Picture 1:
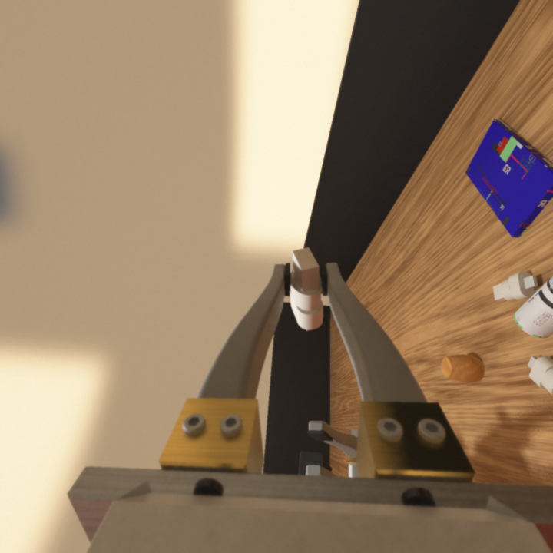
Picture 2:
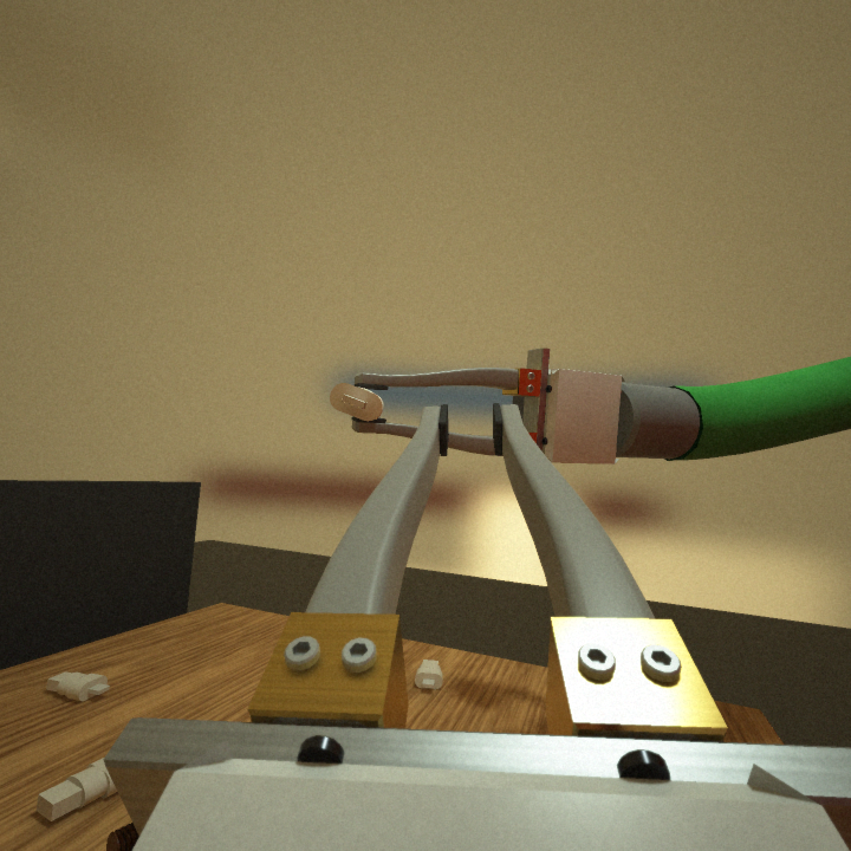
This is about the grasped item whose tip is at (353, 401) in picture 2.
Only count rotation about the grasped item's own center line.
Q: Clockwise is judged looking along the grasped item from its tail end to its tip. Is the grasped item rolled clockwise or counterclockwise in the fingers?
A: Counterclockwise

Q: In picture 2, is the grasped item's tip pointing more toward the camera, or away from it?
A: Toward

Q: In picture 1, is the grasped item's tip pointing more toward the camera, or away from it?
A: Away
